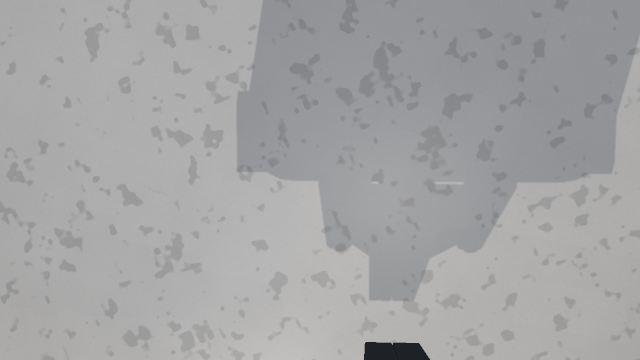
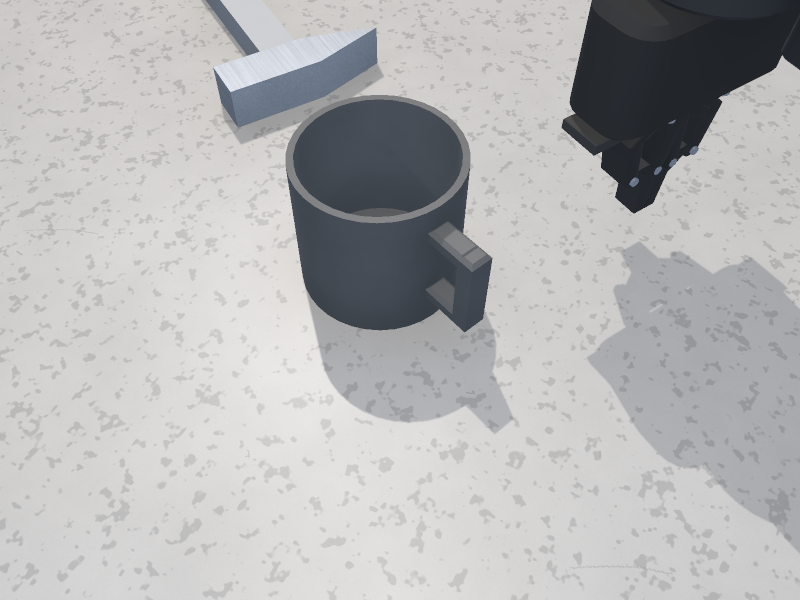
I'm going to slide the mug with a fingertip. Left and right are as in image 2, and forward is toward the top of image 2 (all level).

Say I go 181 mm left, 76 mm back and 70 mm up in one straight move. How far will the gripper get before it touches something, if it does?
About 82 mm
